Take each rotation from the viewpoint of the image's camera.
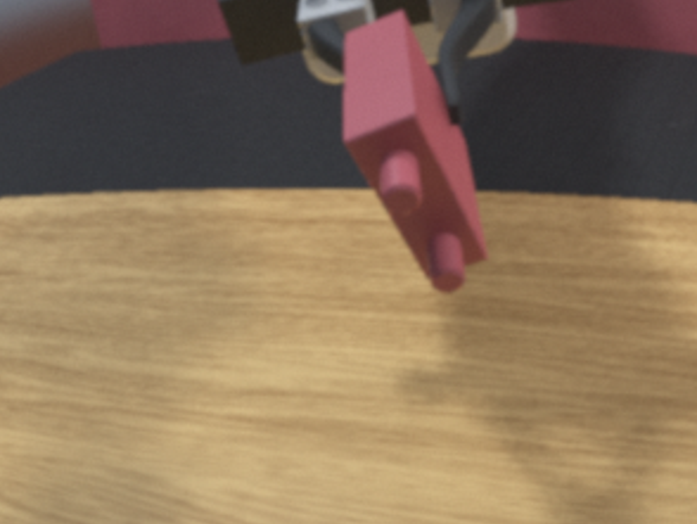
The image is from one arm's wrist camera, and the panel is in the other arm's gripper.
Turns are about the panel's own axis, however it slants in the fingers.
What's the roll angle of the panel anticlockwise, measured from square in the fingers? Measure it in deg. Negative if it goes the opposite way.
12

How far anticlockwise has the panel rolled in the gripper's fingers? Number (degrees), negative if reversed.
12
